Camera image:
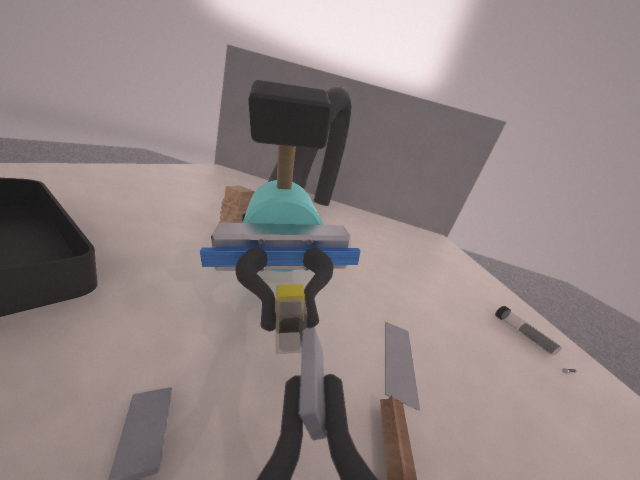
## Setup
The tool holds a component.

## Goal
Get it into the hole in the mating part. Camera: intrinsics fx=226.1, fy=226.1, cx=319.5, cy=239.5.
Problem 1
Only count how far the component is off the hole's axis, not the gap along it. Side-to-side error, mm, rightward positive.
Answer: 9.8 mm
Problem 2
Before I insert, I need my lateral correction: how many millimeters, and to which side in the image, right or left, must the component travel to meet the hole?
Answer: 9.8 mm, left
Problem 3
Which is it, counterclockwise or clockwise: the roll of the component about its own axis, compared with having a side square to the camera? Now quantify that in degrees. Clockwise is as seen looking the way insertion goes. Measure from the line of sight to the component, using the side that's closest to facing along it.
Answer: counterclockwise, 14 deg
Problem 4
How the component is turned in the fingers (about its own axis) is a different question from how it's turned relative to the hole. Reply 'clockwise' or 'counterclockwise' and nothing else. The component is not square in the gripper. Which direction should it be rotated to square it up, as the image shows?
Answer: clockwise
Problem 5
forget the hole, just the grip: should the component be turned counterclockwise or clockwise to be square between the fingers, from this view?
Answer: clockwise
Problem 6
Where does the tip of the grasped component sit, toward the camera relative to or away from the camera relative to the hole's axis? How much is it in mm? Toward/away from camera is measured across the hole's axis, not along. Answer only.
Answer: away, 1.0 mm
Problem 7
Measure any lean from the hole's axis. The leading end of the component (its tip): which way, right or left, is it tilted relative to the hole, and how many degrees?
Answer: Right, 7°
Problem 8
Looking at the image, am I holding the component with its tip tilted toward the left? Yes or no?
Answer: No
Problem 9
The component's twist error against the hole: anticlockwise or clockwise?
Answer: The twist error is anticlockwise.
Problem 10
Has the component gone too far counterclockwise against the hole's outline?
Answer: Yes
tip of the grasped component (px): [313, 340]
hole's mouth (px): [290, 335]
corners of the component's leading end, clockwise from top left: [304, 329], [313, 327], [321, 350], [312, 352]
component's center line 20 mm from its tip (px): [313, 384]
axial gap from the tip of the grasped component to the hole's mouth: 3.9 mm
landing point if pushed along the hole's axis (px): [311, 333]
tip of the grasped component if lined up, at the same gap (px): [291, 342]
